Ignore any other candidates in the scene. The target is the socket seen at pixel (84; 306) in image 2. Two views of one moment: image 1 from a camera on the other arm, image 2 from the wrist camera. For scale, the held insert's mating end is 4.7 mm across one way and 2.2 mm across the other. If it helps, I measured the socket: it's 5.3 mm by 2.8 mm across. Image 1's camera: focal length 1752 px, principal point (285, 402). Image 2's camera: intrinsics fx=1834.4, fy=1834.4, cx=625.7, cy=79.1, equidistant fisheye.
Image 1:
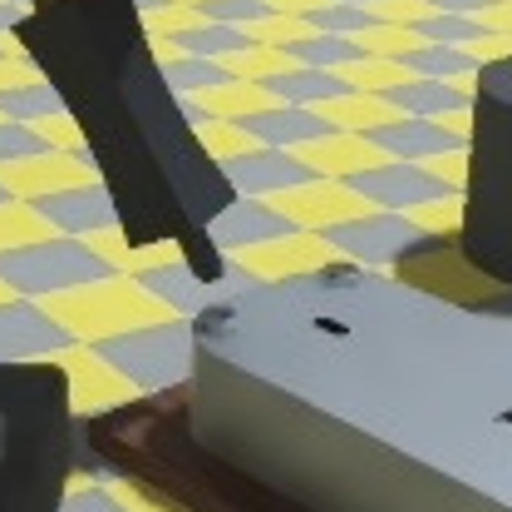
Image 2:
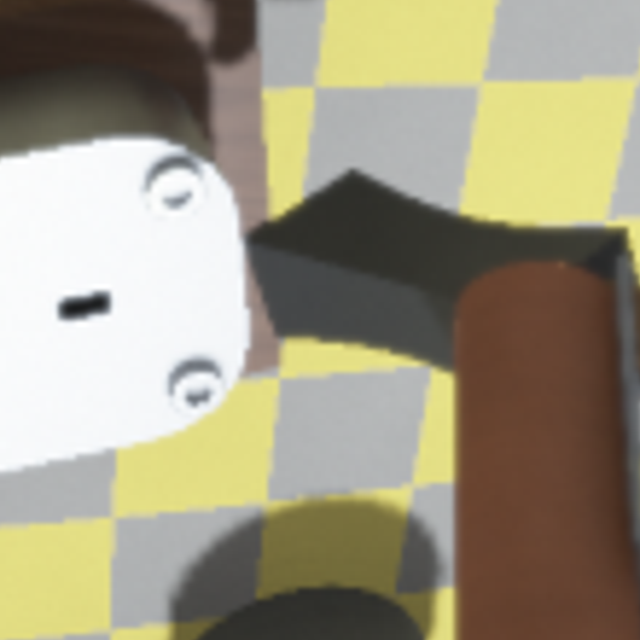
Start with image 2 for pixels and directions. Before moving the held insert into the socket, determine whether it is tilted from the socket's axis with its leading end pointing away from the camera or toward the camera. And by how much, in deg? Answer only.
Away, 11°

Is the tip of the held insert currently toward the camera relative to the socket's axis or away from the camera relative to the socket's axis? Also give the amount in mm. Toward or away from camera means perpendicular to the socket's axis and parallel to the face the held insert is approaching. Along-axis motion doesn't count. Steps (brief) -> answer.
Image 2: leading end at (255, 235), socket at (84, 306)
Image 1: leading end at (214, 279), socket at (331, 326)
Let g be the gap along the axis, d the offset away from image 2's camera, and s the offset to the right in image 2
s ≈ 16.2 mm
In image 2 it looks -1.5 mm out along the axis: 0.6 g + 0.8 d - 0.07 s = -1.5
In image 1 it looks 5.0 mm out along the axis: 0.9 g + 0.37 d + 0.22 s = 5.0
Solving: g = 2.6 mm, d = -2.4 mm
So: Toward, 2.4 mm

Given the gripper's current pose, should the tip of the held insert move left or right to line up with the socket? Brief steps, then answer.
Leading end at (255, 235), socket at (84, 306)
Gap along the axis ≈ 2.5 mm
Pushed straight in, it lands at (248, 219)
Its miss has a component of 183.8 px right
Scale that way ≈ 11.35 px/mm
Offset = 183.8 / 11.35 = 16.2 mm
So: Left
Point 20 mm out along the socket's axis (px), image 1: (340, 172)
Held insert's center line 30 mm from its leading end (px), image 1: (100, 64)
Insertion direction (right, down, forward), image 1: [-0.04, 0.88, 0.47]
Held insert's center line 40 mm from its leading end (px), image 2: (599, 330)
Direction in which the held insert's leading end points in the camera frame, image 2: [-0.75, -0.11, 0.65]
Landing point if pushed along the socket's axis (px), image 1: (213, 297)
